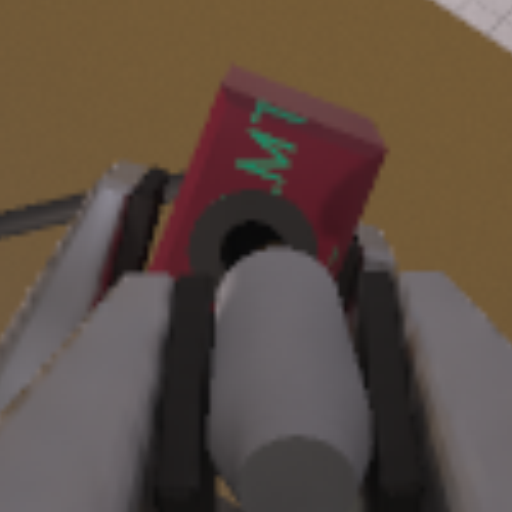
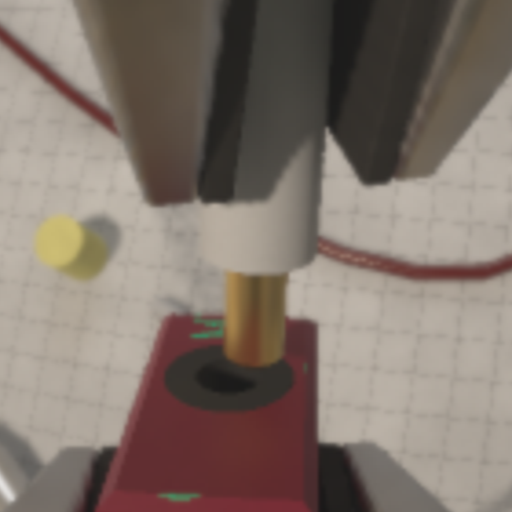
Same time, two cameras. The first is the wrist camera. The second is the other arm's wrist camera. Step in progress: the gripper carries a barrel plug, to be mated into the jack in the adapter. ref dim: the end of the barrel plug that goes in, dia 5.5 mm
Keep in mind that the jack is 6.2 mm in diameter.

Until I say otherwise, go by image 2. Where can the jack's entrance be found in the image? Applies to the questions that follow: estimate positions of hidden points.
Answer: (229, 376)
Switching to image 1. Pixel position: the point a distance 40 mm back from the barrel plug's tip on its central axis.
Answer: (293, 455)
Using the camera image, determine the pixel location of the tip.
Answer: (274, 270)
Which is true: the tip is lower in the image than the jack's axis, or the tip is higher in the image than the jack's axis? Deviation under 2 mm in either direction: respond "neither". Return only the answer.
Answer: neither
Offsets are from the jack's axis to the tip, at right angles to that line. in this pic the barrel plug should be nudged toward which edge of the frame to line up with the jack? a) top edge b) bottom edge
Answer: a
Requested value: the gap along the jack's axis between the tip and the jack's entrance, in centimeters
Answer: 0.2 cm
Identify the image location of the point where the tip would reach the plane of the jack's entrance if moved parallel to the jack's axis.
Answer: (274, 264)
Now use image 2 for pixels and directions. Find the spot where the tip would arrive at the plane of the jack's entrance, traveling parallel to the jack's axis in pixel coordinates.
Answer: (253, 378)
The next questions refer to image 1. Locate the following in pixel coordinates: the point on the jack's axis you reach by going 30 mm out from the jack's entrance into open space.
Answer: (243, 355)
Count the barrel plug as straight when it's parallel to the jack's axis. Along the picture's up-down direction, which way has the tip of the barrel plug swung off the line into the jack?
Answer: Upward
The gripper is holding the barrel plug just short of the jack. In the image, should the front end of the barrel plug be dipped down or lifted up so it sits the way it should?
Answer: down
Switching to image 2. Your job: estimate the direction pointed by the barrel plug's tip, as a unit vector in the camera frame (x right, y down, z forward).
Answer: [-0.04, 0.94, 0.33]
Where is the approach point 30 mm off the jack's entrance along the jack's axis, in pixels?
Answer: (225, 54)
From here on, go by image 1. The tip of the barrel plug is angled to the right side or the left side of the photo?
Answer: It is angled to the left side.
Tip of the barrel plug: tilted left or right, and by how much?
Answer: Left by 2°
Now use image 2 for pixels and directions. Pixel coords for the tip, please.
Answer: (253, 357)
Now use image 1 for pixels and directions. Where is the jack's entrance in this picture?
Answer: (252, 252)
